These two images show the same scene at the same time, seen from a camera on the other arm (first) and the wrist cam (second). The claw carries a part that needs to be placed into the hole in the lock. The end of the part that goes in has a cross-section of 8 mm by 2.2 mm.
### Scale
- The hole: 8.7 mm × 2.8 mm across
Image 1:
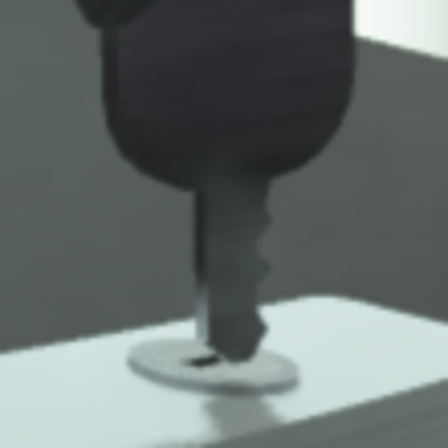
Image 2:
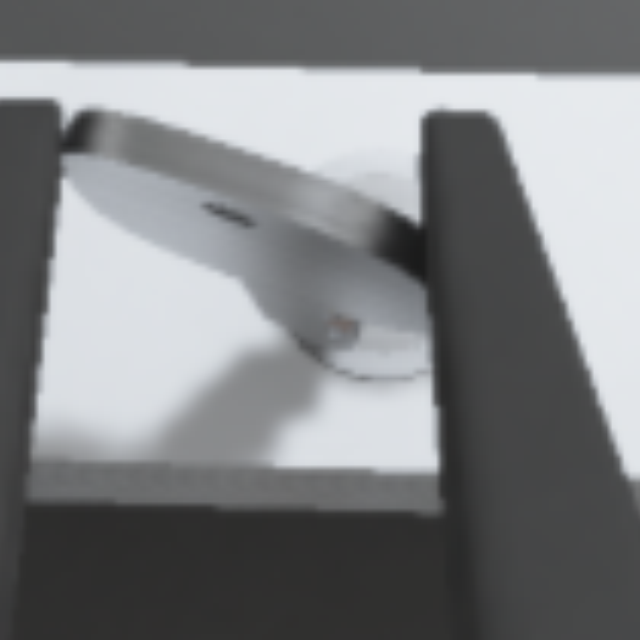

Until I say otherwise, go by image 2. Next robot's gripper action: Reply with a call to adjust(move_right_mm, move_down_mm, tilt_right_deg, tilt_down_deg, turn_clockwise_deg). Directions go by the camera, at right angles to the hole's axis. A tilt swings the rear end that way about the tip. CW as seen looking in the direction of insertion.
adjust(4.6, -5.8, 10, 2, -19)
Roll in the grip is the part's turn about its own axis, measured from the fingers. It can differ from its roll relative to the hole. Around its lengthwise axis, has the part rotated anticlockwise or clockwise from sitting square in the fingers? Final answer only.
clockwise
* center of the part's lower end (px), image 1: (236, 359)
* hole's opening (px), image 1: (214, 360)
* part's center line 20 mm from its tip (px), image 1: (233, 165)
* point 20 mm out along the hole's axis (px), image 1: (235, 169)
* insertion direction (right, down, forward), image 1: [-0.11, 0.99, 0.13]
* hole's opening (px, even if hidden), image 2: (380, 261)
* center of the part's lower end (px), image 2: (324, 331)
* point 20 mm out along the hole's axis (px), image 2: (395, 201)
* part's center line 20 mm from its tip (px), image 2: (285, 268)
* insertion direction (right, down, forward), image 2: [0.02, 0.40, 0.92]
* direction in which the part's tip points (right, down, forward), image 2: [0.18, 0.42, 0.89]
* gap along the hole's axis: 2 mm
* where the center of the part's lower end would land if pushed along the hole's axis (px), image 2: (323, 336)
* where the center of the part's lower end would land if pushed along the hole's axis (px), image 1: (234, 379)
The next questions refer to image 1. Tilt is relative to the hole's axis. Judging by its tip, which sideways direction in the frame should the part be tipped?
Left
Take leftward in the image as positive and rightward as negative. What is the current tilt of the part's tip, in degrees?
-7°
